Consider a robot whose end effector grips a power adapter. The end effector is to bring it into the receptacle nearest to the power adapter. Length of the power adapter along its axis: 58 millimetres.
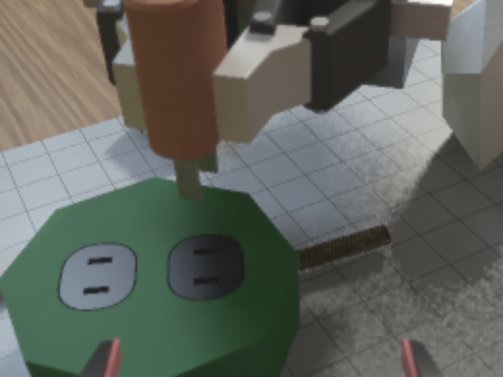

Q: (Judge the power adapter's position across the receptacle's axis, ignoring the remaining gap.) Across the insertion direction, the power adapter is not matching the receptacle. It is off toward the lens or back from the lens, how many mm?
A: Back from the lens, 2.2 mm.

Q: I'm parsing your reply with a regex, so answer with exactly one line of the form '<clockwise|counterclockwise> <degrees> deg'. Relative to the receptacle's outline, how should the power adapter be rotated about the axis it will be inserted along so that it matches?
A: counterclockwise 21.6 deg

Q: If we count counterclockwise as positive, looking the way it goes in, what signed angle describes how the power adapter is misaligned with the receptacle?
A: -21.6°

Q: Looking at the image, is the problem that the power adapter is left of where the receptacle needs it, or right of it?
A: It's right of it.

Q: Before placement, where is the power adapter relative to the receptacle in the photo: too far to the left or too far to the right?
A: It's too far to the right.

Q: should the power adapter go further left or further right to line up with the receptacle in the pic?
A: further left
